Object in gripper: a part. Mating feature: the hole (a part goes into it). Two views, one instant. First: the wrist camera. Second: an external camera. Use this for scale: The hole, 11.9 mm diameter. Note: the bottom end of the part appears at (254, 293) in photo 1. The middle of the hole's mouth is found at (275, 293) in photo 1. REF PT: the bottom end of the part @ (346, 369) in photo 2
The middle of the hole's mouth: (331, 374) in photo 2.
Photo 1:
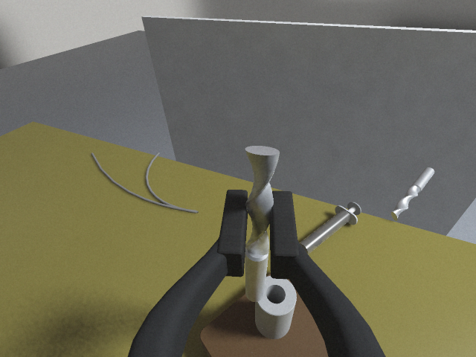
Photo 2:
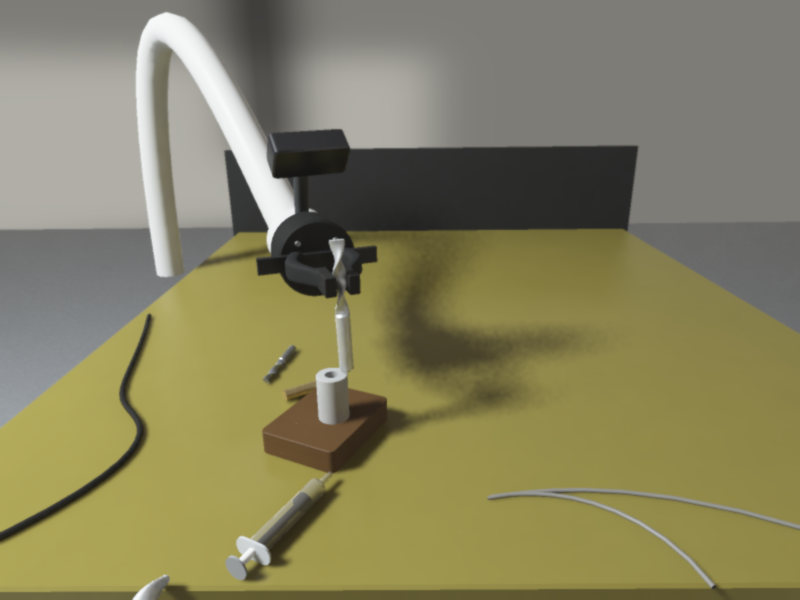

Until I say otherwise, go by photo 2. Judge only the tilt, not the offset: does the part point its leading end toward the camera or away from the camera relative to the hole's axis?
Toward

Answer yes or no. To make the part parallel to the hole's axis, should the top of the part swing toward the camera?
Yes

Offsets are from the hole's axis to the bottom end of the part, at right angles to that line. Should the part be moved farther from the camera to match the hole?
No

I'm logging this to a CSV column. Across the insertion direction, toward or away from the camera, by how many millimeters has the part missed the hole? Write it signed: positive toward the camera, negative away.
-4.0

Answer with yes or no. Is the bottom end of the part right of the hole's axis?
Yes

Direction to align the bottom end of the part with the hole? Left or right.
Left

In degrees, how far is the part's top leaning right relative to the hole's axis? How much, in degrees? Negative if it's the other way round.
-2
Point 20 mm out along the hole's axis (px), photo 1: (277, 277)
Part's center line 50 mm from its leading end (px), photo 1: (257, 247)
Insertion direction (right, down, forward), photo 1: [0.03, 0.76, 0.65]
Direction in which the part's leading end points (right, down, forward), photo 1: [0.01, 0.74, 0.67]
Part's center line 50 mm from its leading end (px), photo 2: (342, 311)
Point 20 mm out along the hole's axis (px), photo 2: (330, 352)
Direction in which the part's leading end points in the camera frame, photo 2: [0.04, 0.95, 0.31]
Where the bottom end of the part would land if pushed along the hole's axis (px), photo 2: (346, 371)
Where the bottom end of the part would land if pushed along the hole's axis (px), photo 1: (254, 294)

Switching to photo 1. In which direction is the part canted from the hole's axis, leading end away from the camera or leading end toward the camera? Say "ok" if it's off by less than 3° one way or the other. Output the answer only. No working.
ok

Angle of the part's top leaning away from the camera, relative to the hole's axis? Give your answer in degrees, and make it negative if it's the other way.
-2
